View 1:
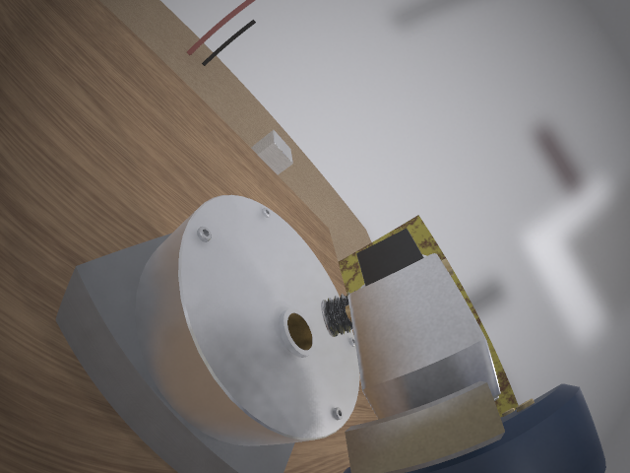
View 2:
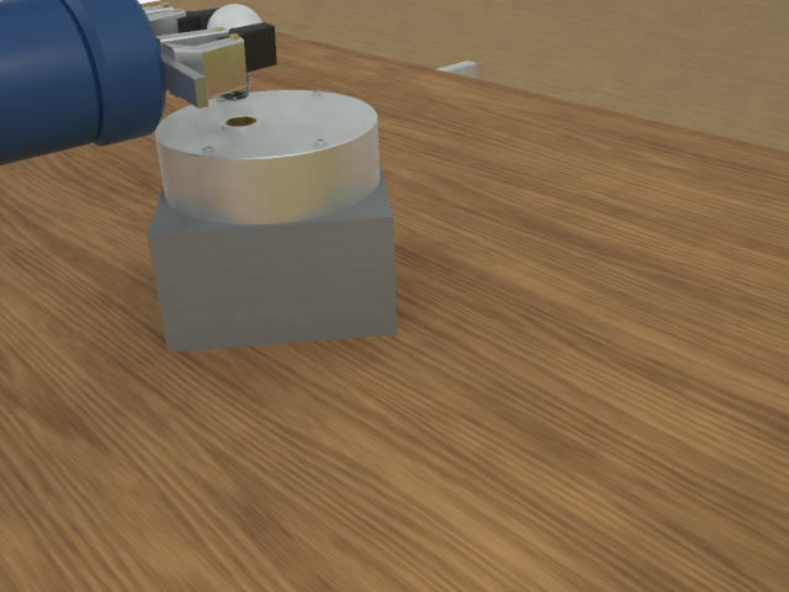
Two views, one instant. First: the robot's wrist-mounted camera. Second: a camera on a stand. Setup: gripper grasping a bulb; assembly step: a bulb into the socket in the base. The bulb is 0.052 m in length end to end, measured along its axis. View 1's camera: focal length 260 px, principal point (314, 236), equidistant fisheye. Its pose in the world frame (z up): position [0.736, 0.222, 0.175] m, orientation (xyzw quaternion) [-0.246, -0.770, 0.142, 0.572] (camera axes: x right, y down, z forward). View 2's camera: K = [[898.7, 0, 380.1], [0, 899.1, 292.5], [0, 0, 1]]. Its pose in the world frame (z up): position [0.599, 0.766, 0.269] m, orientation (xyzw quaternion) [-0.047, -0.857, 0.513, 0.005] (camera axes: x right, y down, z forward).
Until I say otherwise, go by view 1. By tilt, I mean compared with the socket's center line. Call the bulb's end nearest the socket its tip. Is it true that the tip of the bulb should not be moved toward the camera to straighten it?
Yes
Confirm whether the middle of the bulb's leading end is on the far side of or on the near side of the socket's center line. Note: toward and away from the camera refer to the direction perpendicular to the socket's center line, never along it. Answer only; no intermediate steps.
near side
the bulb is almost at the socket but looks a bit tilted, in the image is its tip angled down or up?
its tip is angled up.
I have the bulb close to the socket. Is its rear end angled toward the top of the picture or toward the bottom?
Bottom
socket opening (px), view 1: (300, 331)
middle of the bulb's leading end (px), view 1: (327, 318)
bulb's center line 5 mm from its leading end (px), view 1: (338, 315)
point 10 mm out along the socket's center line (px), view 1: (319, 323)
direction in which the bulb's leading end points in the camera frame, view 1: [-0.94, 0.32, 0.14]
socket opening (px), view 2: (240, 121)
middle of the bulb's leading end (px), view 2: (234, 94)
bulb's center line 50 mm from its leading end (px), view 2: (236, 10)
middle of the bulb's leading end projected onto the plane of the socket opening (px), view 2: (237, 121)
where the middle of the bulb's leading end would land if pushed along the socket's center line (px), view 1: (297, 331)
